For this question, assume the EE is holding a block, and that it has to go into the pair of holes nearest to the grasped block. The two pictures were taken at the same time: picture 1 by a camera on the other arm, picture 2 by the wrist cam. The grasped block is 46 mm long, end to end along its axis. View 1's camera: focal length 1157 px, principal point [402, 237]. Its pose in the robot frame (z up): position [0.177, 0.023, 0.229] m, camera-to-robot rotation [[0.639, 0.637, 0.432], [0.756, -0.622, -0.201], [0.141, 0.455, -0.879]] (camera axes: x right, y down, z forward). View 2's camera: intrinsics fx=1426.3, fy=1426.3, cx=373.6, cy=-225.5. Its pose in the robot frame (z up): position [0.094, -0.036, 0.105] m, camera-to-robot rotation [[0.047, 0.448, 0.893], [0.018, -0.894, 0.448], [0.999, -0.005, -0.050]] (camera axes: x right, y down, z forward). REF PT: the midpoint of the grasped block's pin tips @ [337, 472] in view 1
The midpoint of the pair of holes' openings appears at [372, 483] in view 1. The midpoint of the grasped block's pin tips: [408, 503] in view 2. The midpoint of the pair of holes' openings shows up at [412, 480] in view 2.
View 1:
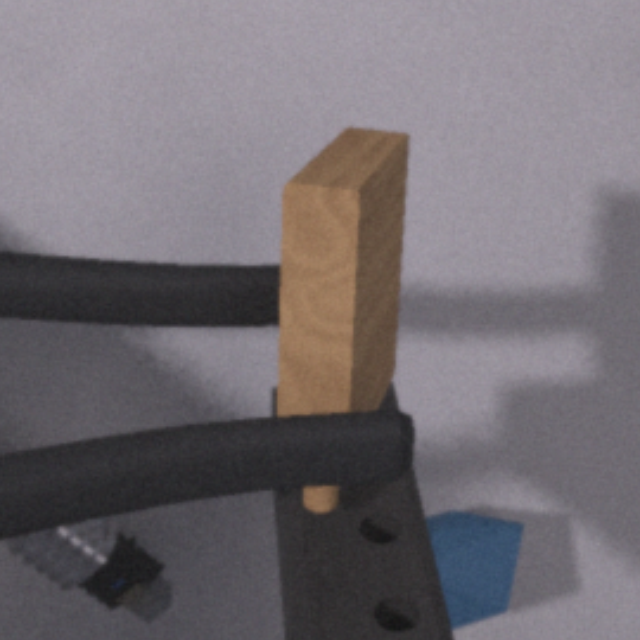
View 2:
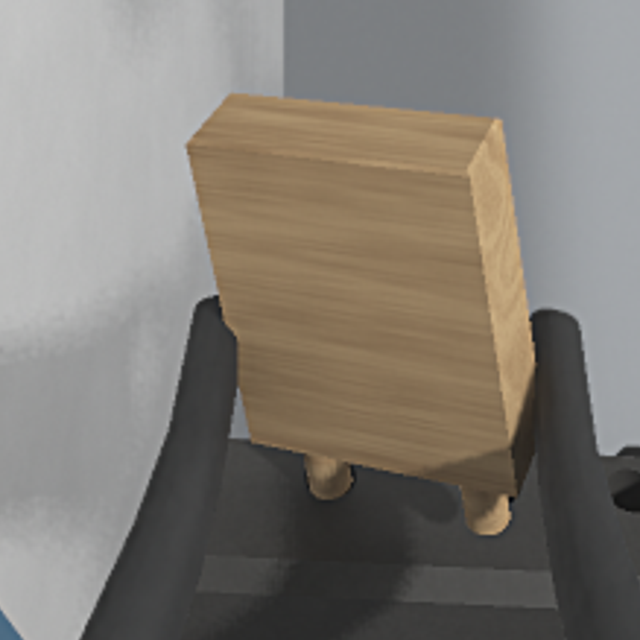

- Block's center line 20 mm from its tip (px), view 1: [343, 341]
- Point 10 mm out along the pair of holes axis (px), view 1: [374, 427]
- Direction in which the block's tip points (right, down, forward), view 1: [-0.06, 0.94, 0.33]
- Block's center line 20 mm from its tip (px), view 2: [380, 349]
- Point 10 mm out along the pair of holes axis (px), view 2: [415, 409]
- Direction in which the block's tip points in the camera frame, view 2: [0.15, 0.94, 0.31]
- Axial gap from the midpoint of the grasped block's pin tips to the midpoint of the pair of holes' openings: 0.0020 m
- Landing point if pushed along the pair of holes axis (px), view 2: [407, 518]
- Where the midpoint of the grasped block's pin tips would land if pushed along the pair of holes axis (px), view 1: [337, 483]

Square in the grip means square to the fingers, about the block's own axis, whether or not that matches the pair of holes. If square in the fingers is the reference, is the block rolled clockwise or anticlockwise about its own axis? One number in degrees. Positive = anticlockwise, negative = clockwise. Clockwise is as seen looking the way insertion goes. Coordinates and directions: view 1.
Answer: -21

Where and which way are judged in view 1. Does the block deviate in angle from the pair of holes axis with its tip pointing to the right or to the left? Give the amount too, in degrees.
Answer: 1° left

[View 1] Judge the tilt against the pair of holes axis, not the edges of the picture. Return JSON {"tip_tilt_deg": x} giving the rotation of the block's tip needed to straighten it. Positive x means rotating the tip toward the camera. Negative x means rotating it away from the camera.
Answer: {"tip_tilt_deg": -10}

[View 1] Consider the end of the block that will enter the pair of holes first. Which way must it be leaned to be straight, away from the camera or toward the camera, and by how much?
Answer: Away from the camera, 10°

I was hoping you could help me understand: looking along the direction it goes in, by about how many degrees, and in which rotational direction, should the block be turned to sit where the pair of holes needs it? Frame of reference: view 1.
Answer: 21° counterclockwise

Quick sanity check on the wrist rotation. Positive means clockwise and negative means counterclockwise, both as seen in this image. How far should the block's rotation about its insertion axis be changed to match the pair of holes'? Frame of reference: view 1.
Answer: -21°

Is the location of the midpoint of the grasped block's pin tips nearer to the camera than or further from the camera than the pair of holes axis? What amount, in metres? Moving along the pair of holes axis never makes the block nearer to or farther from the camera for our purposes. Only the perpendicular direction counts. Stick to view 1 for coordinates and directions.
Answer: 0.0002 m nearer

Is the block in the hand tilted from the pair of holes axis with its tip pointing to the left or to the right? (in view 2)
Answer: Right

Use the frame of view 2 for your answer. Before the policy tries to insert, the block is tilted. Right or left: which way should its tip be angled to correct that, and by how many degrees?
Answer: Left, 10 degrees

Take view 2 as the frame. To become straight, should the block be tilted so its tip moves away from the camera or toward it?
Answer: It should be tilted so its tip moves away from the camera.
